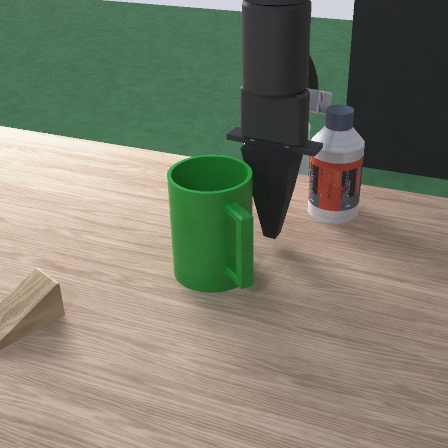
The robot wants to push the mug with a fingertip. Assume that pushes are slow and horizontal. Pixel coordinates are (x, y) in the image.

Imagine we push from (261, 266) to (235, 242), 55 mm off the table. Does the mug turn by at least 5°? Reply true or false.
false

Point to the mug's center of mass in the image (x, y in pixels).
(214, 232)
